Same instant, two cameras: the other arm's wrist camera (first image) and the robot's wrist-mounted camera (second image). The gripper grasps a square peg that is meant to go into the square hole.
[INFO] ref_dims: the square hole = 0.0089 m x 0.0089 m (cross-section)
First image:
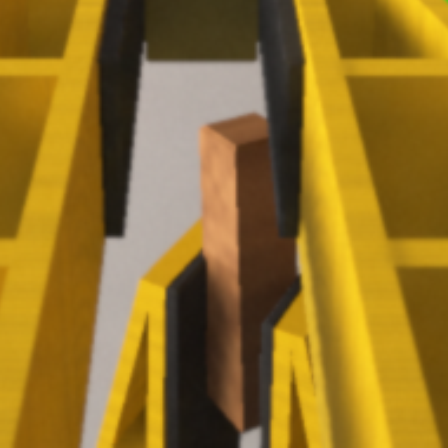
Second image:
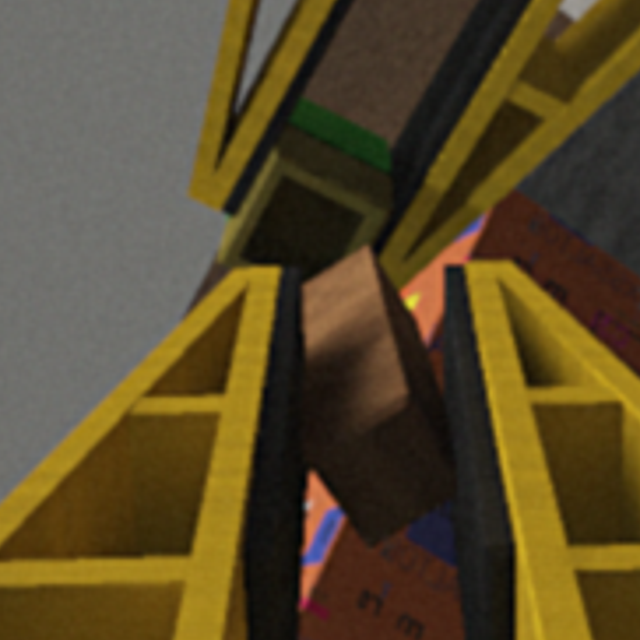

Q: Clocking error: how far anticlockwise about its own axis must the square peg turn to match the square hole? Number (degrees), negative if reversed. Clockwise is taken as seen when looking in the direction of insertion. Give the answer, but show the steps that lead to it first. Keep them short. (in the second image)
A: Across its tip, its midline runs from (319, 326) to (387, 283)
Matched to the square hole, that would run from (334, 339) to (371, 270)
So it's rolled about 30° clockwise
Final answer: +30
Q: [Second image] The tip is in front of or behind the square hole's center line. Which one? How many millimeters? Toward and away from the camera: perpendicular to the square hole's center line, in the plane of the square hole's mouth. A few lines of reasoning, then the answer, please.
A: The second image: tip at (353, 305), square hole at (304, 237)
The first image: tip at (246, 128), square hole at (201, 41)
Let g be the gap along the axis, d the offset away from the second image's camera, and s the offset to the right in the second image
s ≈ 4.6 mm
In the second image it looks 5.3 mm out along the axis: 0.34 g + 0.94 d - 0.05 s = 5.3
In the first image it looks 9.6 mm out along the axis: 0.92 g - 0.36 d + 0.16 s = 9.6
Solving: g = 10.5 mm, d = 2.1 mm
Final answer: 2.1 mm behind
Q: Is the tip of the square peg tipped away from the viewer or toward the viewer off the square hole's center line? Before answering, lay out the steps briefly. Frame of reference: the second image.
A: Tip at (353, 305)
30 mm back along its center line: (383, 453)
If it were straight, that would be at (351, 480)
The difference has a component of 27.9 px toward the viewer
At about 13.72 px/mm, that's 27.9 / 13.72 = 2.0 mm
Its rear end leans asin(2.0 / 30) = 4° that way, so its tip points away from the viewer
Final answer: away
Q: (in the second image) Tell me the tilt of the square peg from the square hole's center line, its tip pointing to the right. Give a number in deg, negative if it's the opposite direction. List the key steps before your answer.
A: Tip at (353, 305)
30 mm back along its center line: (383, 453)
If it were straight, that would be at (351, 480)
The difference has a component of 30.6 px to the right
At about 15.33 px/mm, that's 30.6 / 15.33 = 2.0 mm
Its rear end leans asin(2.0 / 30) = 4° that way, so its tip points to the left
Final answer: -4
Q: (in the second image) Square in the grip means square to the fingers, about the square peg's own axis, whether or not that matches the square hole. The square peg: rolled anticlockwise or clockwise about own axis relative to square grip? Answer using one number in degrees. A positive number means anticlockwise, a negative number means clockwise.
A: +31
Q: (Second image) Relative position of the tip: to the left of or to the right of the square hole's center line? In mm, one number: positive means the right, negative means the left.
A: +4.6
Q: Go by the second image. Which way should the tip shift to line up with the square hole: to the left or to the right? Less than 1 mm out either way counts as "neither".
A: left
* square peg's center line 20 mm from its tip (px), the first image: (250, 296)
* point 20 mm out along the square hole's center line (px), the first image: (201, 205)
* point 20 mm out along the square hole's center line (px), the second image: (295, 325)
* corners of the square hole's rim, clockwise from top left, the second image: (282, 173), (371, 217), (325, 299), (237, 256)
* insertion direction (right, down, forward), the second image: [-0.02, -0.32, 0.95]
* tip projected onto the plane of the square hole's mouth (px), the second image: (353, 261)
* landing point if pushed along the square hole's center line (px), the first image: (246, 41)
